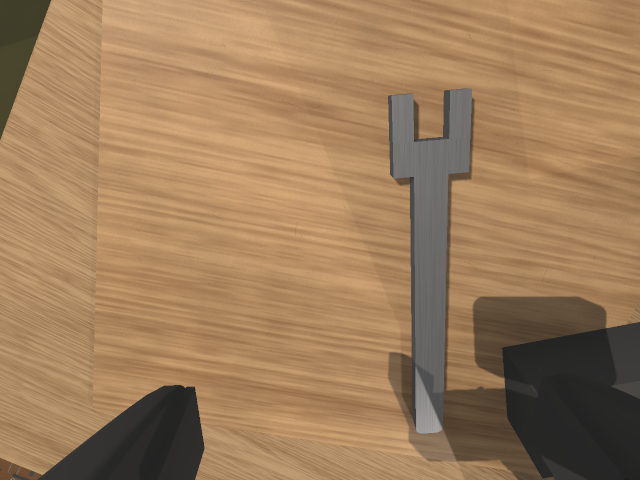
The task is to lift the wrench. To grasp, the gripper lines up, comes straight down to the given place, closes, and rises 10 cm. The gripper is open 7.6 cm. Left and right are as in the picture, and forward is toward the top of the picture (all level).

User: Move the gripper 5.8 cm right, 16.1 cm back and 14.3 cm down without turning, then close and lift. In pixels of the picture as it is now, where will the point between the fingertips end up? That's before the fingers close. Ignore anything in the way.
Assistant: (417, 445)

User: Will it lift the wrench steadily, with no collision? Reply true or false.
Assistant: false

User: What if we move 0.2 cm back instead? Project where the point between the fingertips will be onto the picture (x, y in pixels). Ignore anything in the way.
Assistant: (367, 417)

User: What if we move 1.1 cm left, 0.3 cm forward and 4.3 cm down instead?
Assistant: (318, 307)

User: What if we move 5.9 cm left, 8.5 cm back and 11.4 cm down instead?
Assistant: (230, 384)

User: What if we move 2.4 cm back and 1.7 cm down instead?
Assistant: (357, 434)

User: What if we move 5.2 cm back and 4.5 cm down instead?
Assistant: (347, 435)

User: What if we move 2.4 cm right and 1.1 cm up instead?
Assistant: (495, 453)
